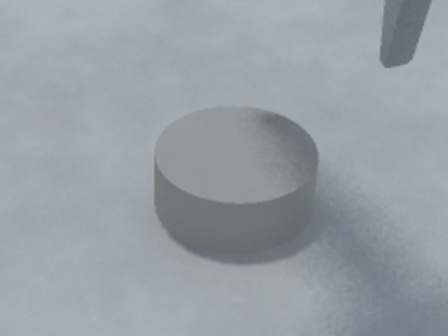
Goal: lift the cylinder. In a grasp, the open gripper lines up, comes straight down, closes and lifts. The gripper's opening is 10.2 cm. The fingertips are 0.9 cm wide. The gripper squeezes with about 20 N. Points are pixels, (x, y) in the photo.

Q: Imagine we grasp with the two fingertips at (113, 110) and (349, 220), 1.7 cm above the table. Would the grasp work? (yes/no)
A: yes
